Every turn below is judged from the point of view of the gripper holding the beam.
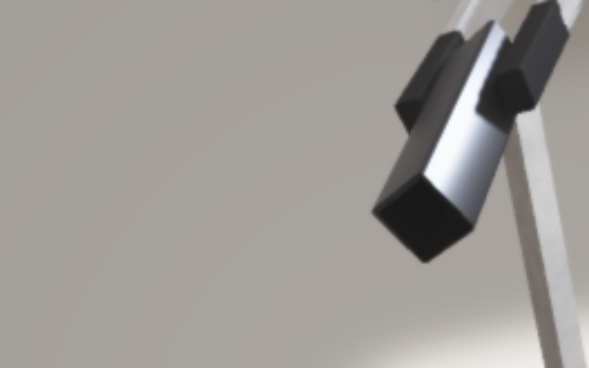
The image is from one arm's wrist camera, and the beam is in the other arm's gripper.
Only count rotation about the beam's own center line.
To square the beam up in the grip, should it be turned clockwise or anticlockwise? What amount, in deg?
20 deg anticlockwise
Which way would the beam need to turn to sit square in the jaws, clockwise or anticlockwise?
anticlockwise
